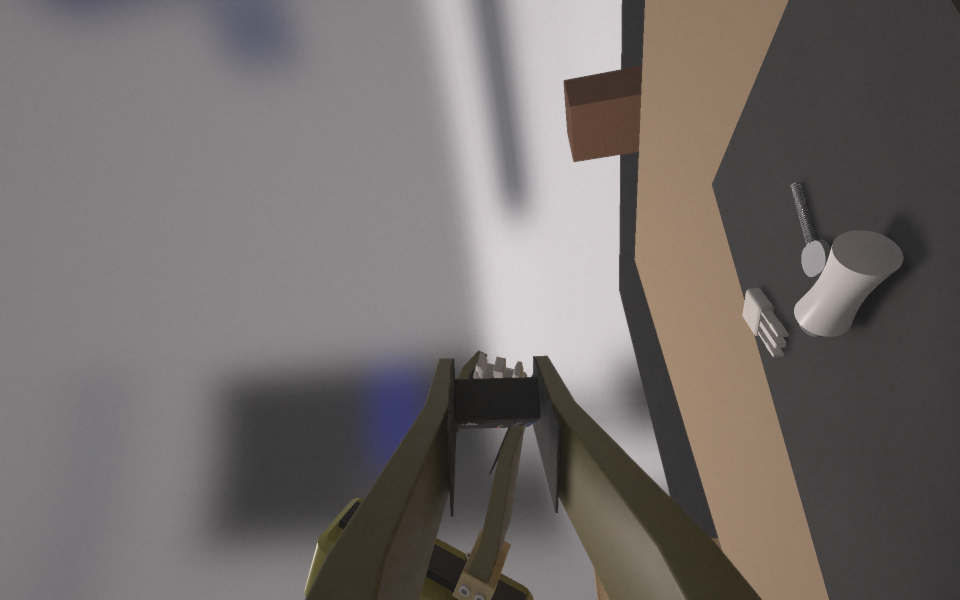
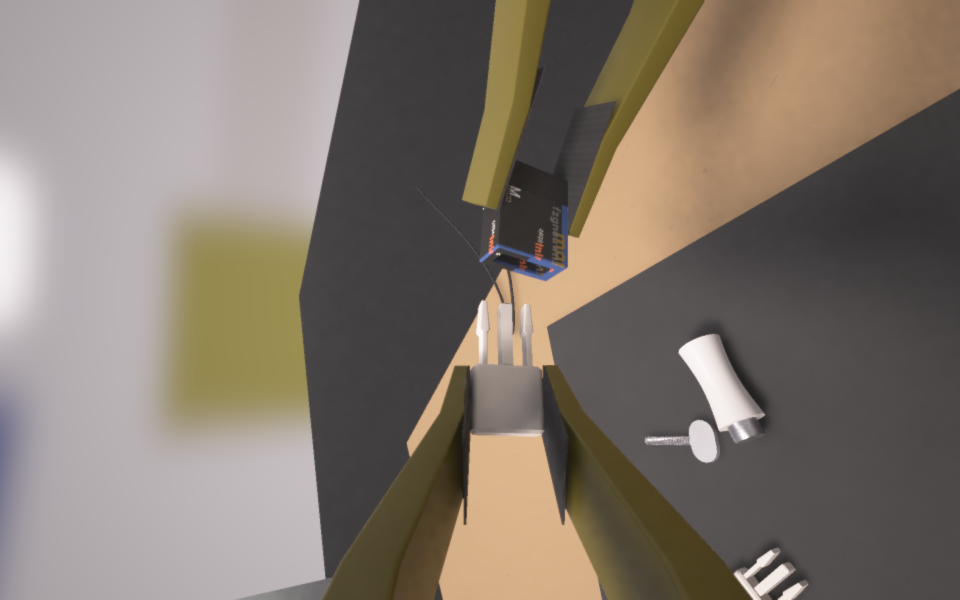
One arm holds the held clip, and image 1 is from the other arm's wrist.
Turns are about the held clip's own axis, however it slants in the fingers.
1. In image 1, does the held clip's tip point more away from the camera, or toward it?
Toward

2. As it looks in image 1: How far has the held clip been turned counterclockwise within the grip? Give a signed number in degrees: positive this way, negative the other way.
11.4

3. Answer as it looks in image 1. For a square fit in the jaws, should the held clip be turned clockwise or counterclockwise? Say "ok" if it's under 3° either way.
Clockwise

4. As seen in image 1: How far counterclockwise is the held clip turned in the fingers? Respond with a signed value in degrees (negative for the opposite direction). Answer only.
11.4

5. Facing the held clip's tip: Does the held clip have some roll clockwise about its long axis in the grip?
No
